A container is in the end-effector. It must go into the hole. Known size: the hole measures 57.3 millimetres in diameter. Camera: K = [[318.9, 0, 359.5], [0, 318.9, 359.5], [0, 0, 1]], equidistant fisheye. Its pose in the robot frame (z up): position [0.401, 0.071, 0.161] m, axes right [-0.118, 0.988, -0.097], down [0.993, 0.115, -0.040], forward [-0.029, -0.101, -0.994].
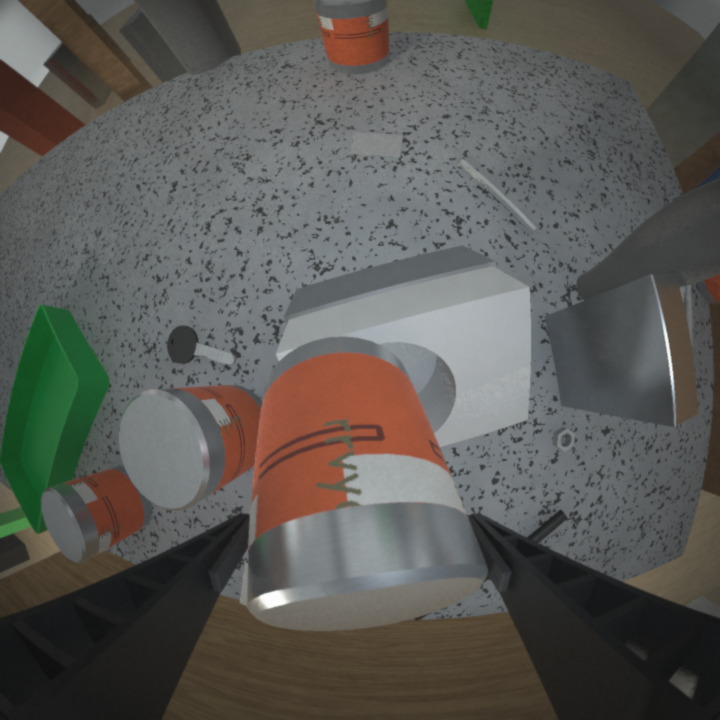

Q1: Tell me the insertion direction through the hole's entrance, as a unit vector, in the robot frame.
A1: [-0.50, -0.20, -0.84]
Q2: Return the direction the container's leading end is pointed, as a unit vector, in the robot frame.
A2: [-0.56, -0.29, -0.78]
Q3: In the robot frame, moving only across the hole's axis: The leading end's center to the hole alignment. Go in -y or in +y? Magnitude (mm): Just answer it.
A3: +y, 22.1 mm
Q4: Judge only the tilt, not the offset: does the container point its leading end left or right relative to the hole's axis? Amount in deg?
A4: Left, 5°
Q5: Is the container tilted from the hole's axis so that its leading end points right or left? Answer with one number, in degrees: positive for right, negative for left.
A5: -5
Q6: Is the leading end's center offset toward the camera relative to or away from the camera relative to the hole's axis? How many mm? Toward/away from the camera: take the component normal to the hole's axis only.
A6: Toward, 12.8 mm
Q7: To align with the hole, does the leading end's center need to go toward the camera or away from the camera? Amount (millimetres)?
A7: Away, 12.8 mm
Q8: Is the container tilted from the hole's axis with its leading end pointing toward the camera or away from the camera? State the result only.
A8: Toward
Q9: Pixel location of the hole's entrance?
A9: (391, 403)
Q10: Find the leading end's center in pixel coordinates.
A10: (337, 397)
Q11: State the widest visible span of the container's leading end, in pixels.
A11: 135 px
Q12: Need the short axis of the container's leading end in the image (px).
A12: 103 px
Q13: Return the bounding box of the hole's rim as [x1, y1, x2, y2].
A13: [323, 342, 456, 451]
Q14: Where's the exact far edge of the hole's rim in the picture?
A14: (393, 450)
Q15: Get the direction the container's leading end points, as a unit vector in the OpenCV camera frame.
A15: [-0.14, -0.56, 0.82]
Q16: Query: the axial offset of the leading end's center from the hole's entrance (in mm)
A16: 9.4 mm
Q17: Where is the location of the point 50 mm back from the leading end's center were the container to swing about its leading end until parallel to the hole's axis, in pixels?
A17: (337, 510)
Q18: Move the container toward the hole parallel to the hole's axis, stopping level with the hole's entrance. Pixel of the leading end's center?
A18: (337, 384)
